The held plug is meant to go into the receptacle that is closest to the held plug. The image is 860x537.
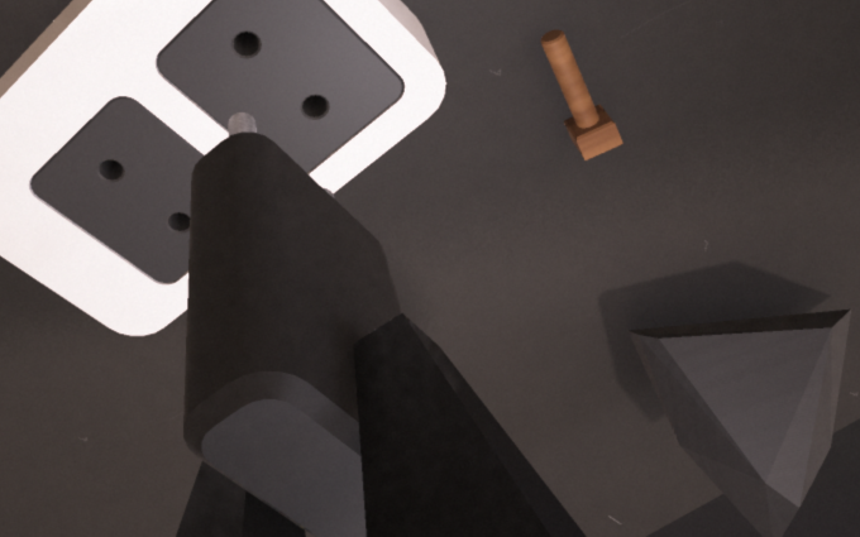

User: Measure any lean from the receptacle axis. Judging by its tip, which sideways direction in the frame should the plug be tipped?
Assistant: Right
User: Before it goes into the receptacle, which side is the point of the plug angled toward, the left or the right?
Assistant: It's angled toward the left.
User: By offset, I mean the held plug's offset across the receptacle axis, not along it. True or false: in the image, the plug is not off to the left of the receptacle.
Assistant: False
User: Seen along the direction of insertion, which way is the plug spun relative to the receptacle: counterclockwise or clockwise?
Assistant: It's spun clockwise.
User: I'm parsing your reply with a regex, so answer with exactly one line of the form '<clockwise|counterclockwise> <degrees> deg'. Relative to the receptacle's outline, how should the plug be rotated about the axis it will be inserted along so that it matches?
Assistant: counterclockwise 3 deg
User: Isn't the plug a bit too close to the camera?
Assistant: Yes
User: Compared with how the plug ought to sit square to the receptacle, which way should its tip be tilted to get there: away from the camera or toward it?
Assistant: Toward it
